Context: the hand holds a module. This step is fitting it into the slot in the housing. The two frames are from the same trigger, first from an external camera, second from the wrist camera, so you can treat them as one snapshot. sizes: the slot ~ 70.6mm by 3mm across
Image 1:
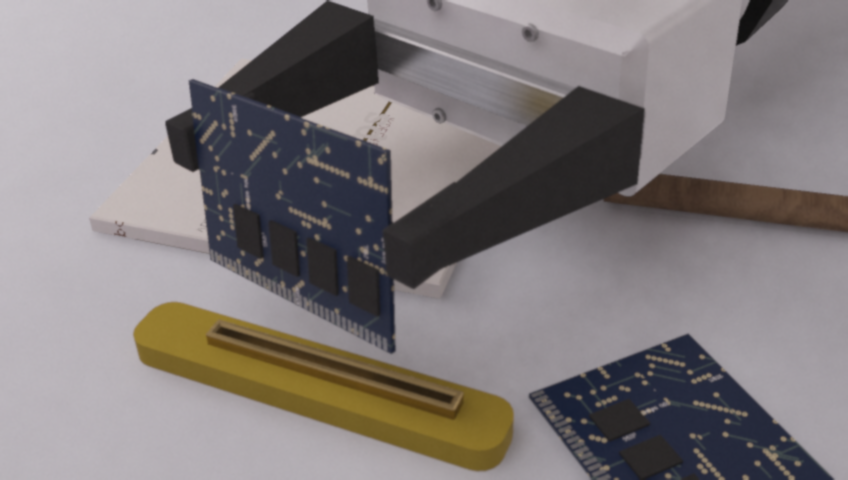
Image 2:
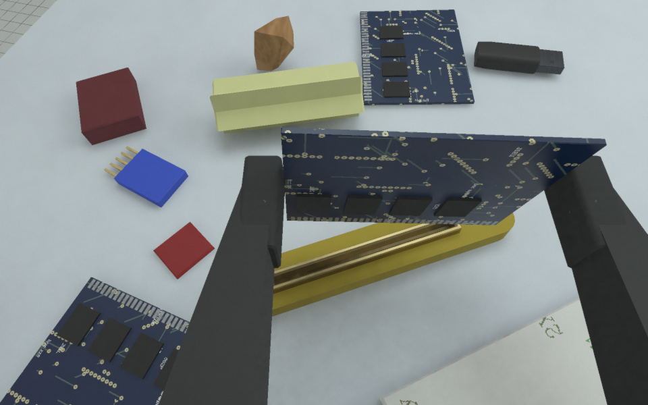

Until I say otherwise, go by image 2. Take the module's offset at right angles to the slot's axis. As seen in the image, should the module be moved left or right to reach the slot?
Left
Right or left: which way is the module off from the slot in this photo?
It's off to the right.
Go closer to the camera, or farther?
Closer.
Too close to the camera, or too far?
Too far.
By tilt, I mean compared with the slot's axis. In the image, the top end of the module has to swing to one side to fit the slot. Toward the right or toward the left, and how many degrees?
Toward the left, 7°
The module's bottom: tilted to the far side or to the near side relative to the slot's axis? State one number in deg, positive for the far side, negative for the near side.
+6
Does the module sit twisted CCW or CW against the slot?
It sits twisted 18° CW.
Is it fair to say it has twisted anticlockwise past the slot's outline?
No
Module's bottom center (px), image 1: (296, 303)
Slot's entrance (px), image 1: (330, 361)
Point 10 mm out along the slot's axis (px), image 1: (327, 334)
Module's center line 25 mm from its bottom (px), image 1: (289, 217)
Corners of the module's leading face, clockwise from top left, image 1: (213, 262), (218, 260), (391, 350), (387, 353)
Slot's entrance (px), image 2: (365, 250)
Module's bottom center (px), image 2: (392, 220)
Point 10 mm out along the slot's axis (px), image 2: (367, 238)
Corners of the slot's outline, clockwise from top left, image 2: (271, 276), (451, 218), (455, 225), (273, 284)
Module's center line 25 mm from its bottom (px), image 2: (412, 190)
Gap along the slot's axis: 18 mm
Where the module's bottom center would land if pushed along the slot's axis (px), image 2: (386, 243)
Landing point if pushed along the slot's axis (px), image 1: (302, 353)
